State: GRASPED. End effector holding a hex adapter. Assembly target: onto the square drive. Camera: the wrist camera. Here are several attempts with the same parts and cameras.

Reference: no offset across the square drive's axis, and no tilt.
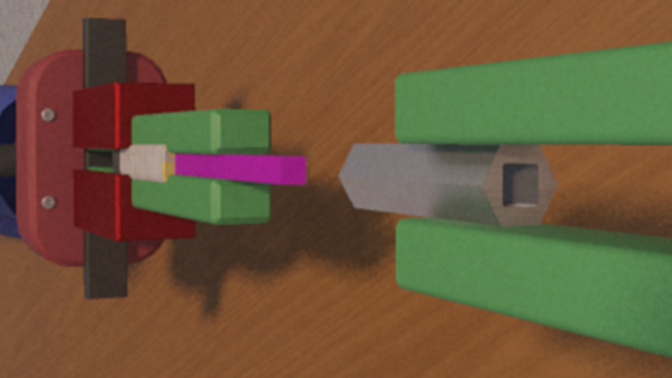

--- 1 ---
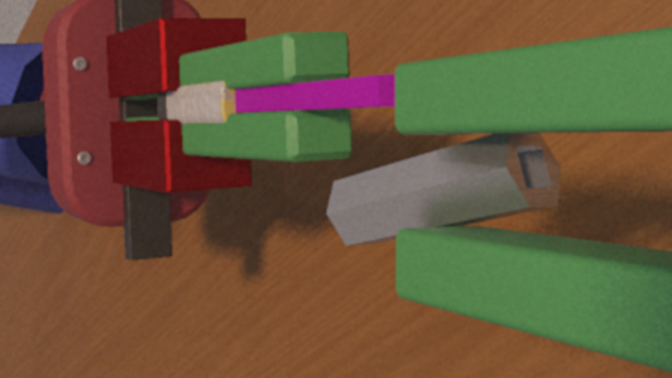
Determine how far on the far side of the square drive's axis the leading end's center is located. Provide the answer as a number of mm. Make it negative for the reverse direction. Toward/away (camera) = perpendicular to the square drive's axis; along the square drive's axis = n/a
-10.0

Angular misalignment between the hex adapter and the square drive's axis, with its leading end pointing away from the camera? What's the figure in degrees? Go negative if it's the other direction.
-13

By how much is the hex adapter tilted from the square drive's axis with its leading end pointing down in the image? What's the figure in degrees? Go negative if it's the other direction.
16

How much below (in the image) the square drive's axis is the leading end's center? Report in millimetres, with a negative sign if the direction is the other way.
24.3

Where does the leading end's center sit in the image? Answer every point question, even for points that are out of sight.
(352, 213)

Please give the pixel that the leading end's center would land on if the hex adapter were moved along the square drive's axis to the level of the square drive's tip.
(344, 211)

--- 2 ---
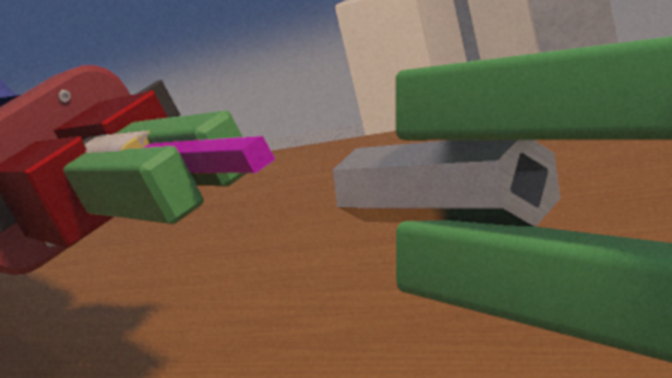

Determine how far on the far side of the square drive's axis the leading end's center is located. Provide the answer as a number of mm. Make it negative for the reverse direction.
5.7

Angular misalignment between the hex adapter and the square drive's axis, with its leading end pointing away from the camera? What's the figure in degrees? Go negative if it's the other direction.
-4

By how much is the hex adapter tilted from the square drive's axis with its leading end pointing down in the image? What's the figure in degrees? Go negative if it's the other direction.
2

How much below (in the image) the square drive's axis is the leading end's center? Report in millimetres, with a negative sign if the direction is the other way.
6.5

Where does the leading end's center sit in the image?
(359, 185)

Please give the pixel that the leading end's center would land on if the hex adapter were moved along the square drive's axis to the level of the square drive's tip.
(281, 183)

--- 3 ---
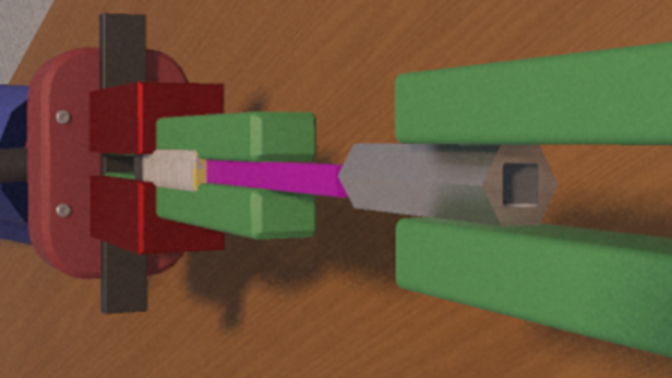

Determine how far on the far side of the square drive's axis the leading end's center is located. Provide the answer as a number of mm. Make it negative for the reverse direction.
0.0

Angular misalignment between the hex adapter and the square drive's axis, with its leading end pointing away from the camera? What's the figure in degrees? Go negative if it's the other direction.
0

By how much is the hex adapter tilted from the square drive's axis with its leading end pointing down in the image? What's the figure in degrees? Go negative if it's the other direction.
0

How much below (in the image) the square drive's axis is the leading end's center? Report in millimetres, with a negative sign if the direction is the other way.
-1.4

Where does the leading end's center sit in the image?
(369, 175)

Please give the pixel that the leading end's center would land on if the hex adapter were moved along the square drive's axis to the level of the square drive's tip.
(350, 174)

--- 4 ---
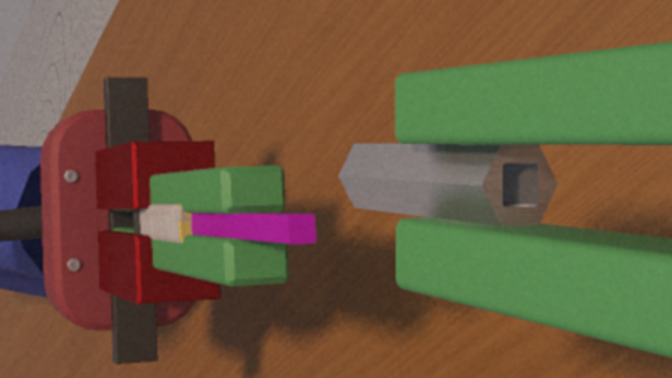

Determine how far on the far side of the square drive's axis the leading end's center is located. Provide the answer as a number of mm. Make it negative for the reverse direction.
2.9

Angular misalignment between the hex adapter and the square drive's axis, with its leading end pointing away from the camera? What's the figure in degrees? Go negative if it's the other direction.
-4

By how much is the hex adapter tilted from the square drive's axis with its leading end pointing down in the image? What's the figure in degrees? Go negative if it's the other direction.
-4

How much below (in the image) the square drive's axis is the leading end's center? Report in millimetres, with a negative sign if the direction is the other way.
-11.0

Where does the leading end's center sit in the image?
(369, 175)

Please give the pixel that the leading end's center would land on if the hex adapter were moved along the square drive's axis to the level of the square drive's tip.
(312, 178)

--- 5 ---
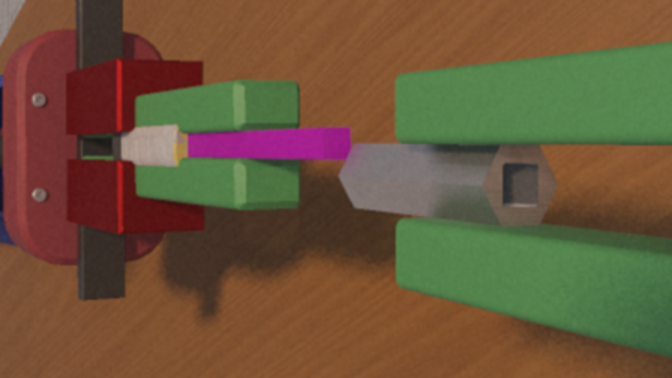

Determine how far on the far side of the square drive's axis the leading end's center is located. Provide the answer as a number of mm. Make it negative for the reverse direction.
4.7

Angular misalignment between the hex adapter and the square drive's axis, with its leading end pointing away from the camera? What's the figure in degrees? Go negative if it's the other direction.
2

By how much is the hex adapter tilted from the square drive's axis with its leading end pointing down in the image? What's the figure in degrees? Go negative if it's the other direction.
-1

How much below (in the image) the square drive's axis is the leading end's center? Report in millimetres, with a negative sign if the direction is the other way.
6.2

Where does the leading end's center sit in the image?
(369, 175)

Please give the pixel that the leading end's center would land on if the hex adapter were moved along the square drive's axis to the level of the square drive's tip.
(356, 174)

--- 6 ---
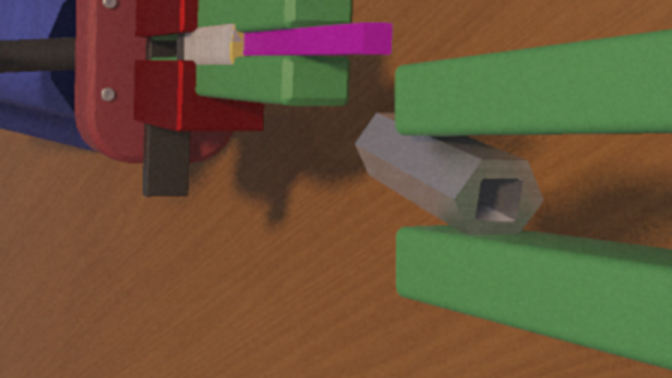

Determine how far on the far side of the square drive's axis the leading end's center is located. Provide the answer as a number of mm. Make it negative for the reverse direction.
0.0

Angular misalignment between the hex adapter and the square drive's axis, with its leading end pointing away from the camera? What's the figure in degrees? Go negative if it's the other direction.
7

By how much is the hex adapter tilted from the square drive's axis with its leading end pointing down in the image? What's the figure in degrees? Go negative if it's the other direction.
-8

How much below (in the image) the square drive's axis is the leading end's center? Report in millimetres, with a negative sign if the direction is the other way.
20.8

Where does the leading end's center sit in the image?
(389, 144)

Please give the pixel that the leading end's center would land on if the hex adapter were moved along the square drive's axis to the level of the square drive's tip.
(368, 140)

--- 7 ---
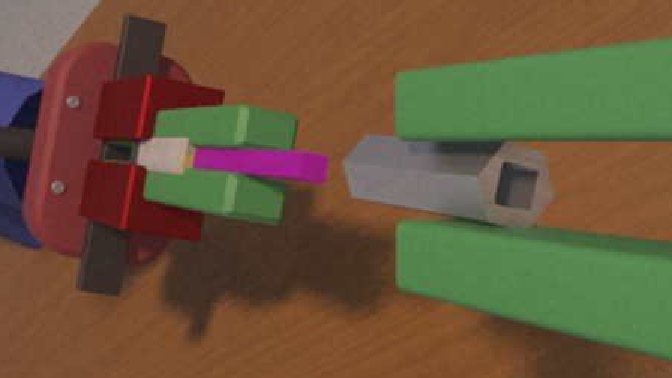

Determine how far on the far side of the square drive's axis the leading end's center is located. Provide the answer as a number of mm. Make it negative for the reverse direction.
-3.9

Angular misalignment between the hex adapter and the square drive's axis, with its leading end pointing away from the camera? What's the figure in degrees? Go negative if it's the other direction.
2

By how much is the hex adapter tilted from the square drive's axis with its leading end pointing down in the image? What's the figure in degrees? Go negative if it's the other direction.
-2

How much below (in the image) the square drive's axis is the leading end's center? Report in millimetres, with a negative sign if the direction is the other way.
-0.4

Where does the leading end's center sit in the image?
(373, 170)

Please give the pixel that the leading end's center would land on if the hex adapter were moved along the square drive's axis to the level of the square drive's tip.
(299, 165)
